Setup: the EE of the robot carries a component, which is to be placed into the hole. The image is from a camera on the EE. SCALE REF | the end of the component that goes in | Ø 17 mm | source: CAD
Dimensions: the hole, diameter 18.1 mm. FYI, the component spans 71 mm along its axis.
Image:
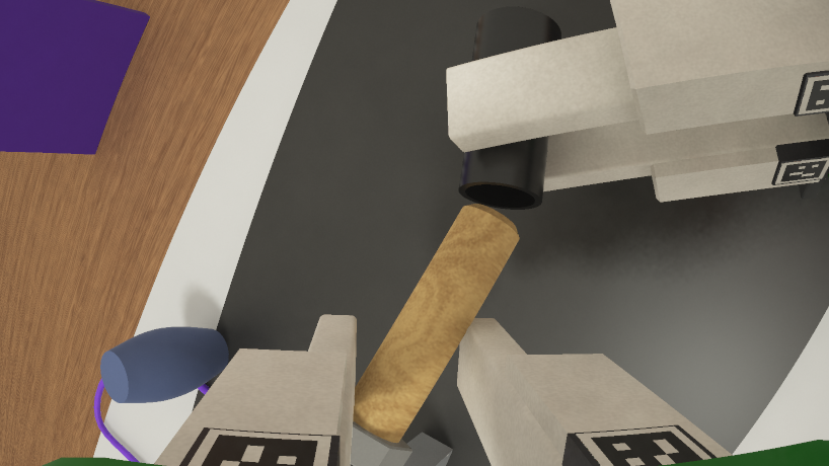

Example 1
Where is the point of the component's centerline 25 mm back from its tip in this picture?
(446, 299)

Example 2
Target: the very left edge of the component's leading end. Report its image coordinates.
(472, 205)

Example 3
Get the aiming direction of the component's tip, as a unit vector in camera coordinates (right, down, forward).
[0.52, -0.85, 0.06]

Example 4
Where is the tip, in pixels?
(494, 217)

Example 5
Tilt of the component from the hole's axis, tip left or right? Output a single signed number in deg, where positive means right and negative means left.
21

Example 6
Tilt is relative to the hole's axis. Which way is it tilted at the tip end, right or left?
right

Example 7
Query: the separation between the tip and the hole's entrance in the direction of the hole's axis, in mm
4.4

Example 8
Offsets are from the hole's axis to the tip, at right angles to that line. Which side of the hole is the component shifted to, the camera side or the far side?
The far side, 4.6 mm.

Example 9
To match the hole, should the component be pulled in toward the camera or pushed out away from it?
Pulled in

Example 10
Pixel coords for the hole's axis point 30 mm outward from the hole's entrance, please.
(482, 313)

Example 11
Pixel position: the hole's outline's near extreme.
(501, 185)

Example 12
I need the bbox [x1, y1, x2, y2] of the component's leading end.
[472, 203, 516, 230]

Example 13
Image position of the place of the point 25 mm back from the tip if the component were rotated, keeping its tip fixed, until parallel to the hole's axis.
(479, 311)

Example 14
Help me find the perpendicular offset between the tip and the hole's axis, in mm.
4.6
